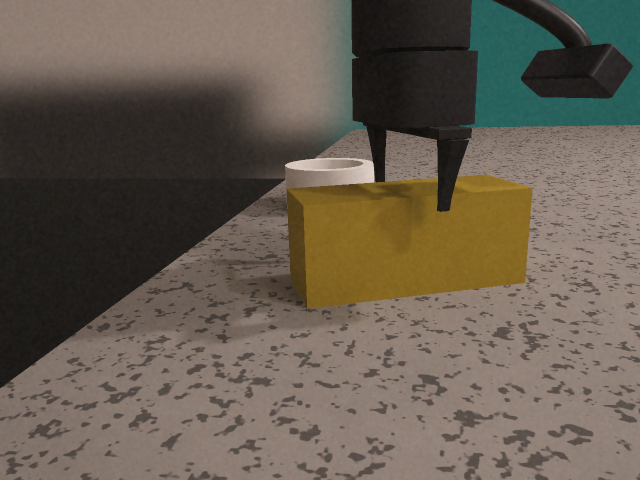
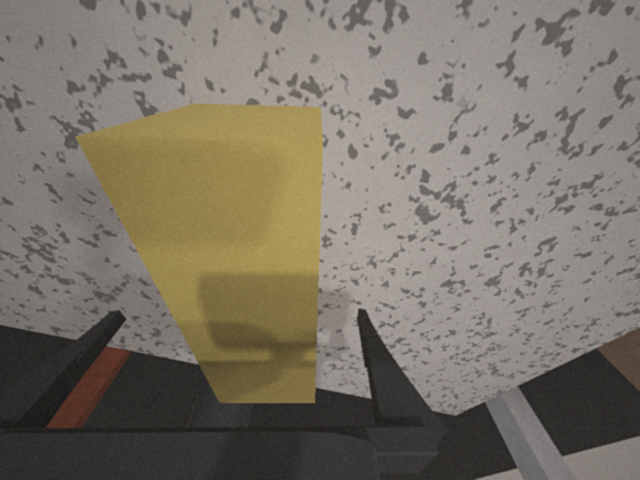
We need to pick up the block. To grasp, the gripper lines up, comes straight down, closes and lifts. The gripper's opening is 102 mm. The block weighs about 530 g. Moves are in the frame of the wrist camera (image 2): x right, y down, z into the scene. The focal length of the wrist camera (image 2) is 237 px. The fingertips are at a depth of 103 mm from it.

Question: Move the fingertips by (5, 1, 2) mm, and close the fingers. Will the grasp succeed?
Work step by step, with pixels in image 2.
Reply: Open fingertips: (138, 315) and (366, 314)
Their height above the table: 59 mm
Way in: clear.
The fingers overlap it by 7 mm from their tips.
Width at the pads: 58 mm
Once gripped, the pads press on it head-on.
Weight: about 530 g
Center of mass: (263, 274), 1 mm horizontally from the middle of where it's gripped
The pads can hold that.
Answer: Yes.
